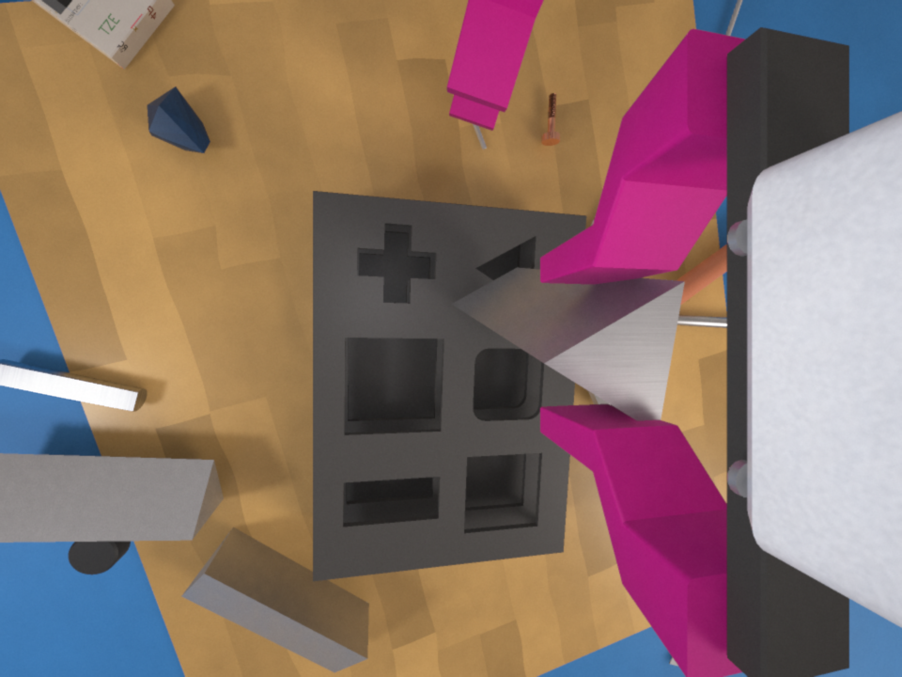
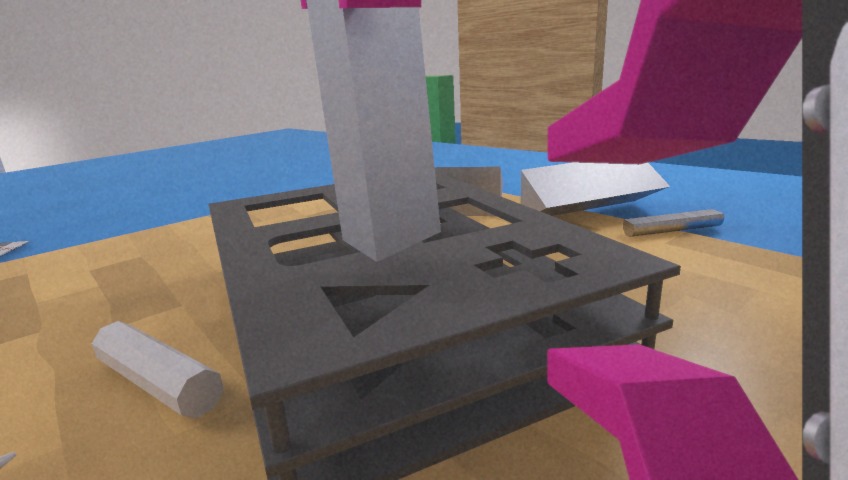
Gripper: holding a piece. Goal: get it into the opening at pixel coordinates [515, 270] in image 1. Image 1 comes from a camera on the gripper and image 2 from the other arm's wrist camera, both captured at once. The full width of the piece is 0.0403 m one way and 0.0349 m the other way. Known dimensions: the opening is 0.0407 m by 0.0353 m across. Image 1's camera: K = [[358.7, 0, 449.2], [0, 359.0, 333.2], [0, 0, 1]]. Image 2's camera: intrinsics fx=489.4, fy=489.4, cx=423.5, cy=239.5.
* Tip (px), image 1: (493, 304)
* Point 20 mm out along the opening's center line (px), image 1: (529, 267)
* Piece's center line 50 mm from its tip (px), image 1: (532, 320)
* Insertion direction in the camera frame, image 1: [-0.20, -0.10, 0.98]
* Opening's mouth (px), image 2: (368, 300)
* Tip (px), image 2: (387, 243)
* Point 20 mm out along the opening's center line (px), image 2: (362, 246)
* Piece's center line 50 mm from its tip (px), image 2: (369, 108)
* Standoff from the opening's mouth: 11.3 mm
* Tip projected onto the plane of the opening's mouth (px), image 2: (389, 270)
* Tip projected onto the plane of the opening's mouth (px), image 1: (487, 304)
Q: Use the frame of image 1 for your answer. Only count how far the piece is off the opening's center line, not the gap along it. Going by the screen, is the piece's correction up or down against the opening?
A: The correction is up on the screen.
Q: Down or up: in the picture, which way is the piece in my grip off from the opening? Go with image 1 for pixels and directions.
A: down
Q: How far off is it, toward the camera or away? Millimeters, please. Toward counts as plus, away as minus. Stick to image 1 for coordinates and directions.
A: +17.9 mm
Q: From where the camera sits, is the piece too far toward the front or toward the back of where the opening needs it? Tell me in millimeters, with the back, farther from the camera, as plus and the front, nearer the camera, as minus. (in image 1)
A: -17.9 mm
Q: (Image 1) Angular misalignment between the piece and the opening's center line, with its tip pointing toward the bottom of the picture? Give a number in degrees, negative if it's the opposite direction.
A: -6.3
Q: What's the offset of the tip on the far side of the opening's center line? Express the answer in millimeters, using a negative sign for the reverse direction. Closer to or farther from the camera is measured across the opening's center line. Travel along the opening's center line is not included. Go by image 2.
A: 23.8
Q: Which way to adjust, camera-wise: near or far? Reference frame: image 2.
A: Near.
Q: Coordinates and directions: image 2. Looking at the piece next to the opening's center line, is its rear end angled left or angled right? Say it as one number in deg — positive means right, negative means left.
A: -2.1
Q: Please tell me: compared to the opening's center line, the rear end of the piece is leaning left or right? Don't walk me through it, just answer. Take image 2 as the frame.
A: Left
